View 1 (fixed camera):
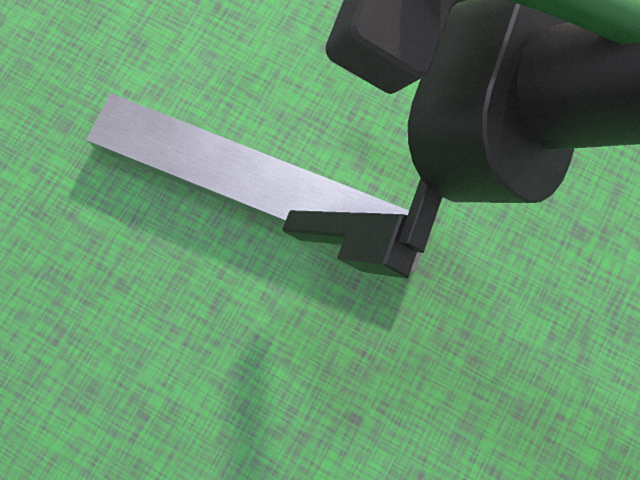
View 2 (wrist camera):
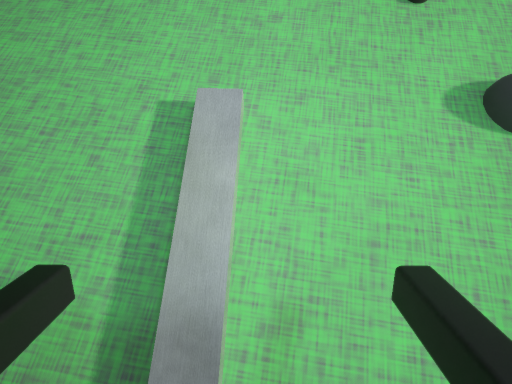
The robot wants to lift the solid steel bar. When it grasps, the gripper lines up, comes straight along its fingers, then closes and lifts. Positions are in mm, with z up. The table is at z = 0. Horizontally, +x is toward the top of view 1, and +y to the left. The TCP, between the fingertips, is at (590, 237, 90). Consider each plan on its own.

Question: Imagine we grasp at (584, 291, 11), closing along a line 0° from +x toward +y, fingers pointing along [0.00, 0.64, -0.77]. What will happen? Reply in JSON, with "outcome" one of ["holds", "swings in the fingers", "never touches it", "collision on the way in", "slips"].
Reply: {"outcome": "slips"}

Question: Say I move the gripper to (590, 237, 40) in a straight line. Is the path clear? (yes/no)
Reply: yes

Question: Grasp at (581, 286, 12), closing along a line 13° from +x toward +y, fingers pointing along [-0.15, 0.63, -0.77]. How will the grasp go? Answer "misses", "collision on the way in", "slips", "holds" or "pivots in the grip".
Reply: slips

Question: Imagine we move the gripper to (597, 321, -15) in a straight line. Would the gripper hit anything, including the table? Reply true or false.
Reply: true

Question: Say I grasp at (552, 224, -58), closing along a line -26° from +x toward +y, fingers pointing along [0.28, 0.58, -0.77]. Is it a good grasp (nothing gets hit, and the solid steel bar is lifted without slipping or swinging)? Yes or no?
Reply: No

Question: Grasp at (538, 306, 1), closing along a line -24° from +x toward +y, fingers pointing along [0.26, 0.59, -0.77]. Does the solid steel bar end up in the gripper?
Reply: No.
